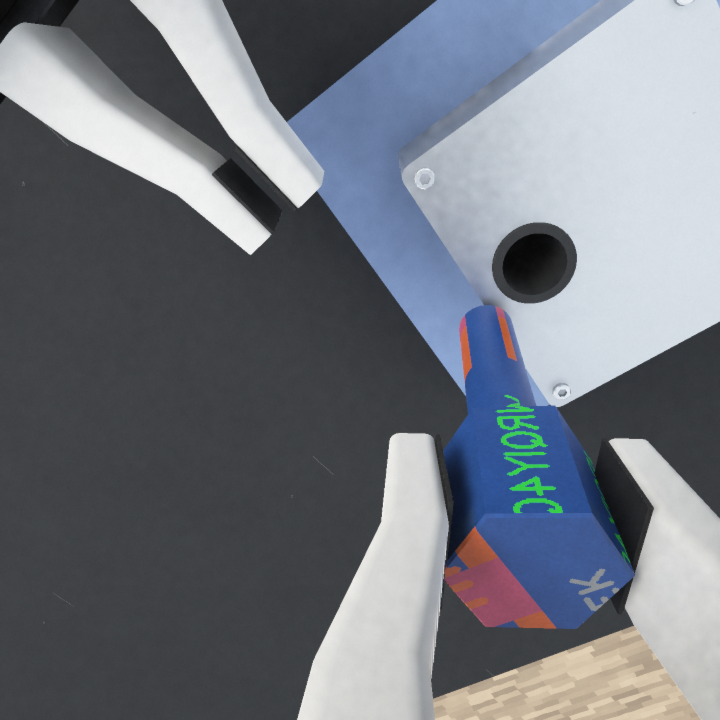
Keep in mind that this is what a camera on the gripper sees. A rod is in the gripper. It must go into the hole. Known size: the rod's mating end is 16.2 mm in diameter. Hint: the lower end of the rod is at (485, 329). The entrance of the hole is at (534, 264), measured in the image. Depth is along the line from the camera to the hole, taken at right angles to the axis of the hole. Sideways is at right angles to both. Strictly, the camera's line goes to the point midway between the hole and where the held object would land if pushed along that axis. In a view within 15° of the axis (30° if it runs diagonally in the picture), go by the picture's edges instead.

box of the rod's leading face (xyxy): [459, 305, 512, 351]
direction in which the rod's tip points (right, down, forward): [0.10, -0.50, 0.86]
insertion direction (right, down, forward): [0.03, -0.44, 0.90]
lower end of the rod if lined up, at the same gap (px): (535, 265)
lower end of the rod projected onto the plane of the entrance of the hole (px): (485, 327)

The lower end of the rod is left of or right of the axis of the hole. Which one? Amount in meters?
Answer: left, 0.0216 m

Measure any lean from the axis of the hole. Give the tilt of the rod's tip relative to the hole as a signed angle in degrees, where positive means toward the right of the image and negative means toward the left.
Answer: +5°

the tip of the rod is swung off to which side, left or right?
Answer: right

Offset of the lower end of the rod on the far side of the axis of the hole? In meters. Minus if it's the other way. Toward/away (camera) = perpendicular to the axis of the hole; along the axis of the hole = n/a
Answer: 0.0097

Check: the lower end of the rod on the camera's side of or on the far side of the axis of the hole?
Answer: far side

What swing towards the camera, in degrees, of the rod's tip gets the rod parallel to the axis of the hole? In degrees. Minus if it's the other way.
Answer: -1
